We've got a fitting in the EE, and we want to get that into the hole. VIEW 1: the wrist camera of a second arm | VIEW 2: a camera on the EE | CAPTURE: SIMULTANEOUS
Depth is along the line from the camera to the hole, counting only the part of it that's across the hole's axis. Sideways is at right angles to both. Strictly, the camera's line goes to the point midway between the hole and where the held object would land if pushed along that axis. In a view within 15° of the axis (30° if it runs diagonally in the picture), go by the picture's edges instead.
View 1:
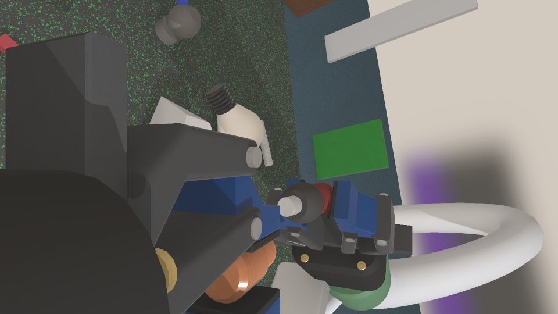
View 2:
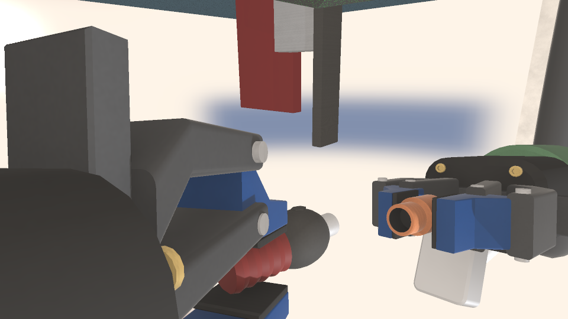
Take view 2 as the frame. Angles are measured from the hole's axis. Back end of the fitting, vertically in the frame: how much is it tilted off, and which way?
7°, down
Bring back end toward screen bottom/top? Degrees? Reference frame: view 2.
Toward screen top, 7°
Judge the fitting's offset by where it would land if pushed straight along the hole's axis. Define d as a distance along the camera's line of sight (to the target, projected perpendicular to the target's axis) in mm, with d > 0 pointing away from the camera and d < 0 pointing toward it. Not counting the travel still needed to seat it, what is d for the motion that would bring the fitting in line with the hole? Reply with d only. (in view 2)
-9
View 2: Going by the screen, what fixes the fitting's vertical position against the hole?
Bring it lower
